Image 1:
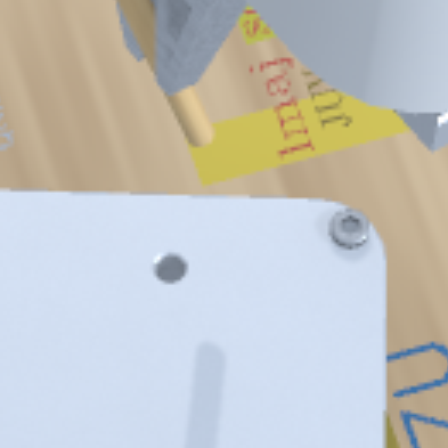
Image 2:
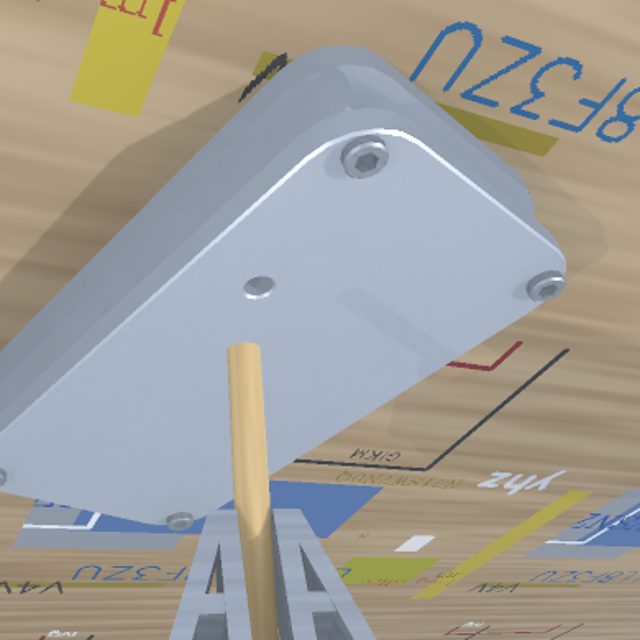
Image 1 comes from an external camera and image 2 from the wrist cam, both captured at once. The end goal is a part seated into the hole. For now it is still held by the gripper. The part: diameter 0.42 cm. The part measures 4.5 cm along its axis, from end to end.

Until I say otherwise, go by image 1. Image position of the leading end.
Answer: (200,133)
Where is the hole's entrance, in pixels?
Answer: (170,267)
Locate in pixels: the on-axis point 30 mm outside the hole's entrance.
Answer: (168,166)
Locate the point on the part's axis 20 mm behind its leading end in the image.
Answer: (167,67)
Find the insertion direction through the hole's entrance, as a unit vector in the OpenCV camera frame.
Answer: [-0.04, 0.37, 0.93]
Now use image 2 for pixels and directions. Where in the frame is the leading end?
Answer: (243,349)
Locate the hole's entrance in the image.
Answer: (258,287)
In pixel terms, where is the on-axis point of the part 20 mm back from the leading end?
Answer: (252,507)
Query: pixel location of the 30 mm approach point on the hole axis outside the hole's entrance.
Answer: (302,464)
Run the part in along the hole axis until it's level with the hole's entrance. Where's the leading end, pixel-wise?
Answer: (219,241)
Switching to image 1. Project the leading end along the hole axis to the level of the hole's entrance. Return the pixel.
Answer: (200,197)
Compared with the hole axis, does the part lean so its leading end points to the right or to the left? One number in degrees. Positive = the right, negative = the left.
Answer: +13
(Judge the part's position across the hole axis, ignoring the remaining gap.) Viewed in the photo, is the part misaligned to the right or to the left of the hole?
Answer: Right
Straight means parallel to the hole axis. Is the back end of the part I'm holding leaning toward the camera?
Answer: Yes.
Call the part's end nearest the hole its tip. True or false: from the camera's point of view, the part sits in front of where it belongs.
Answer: False
